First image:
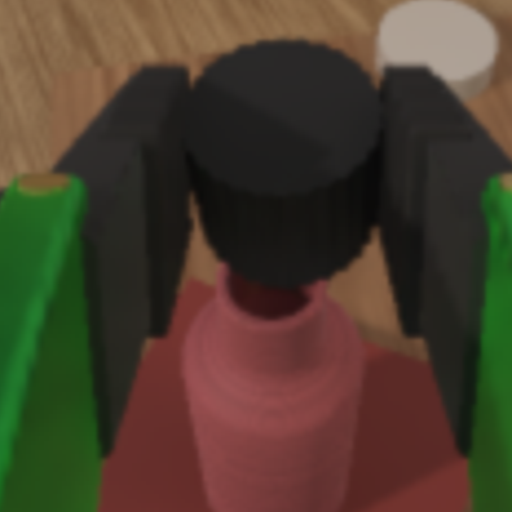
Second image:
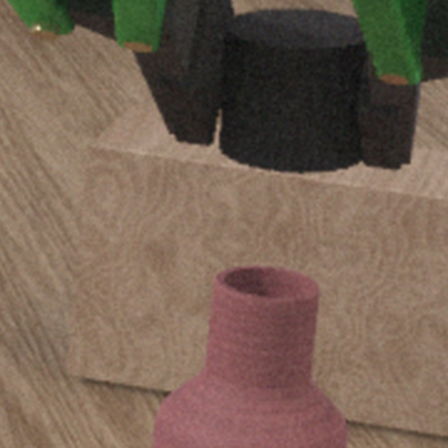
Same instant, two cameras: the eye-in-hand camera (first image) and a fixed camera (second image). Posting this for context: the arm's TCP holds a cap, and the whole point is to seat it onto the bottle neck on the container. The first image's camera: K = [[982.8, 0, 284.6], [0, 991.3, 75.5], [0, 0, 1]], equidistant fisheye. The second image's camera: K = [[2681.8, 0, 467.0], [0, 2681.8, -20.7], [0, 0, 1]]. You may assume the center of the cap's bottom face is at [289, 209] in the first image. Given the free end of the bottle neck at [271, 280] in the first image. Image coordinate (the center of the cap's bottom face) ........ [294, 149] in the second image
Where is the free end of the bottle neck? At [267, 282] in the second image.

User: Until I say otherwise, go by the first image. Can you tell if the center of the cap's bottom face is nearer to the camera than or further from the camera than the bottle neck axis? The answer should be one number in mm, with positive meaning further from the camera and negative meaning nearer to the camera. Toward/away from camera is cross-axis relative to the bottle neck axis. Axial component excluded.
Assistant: -5.1
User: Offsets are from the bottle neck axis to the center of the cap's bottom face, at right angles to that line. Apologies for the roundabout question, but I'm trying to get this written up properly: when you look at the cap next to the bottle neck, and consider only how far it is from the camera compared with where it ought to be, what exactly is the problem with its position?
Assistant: It's too close to the camera
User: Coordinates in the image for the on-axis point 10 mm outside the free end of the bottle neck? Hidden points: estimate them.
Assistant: [271, 247]
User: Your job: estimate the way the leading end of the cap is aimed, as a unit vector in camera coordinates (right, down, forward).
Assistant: [0.05, 0.67, 0.74]
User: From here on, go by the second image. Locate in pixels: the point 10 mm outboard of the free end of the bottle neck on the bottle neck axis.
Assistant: [272, 230]
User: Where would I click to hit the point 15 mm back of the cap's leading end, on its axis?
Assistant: [298, 69]
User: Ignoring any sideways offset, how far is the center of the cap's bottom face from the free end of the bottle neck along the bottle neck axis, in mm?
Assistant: 27.1 mm
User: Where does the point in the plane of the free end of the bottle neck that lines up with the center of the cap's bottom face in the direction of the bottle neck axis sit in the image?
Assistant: [279, 292]
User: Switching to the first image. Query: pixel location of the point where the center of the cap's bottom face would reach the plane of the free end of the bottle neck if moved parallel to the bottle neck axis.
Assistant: [288, 305]
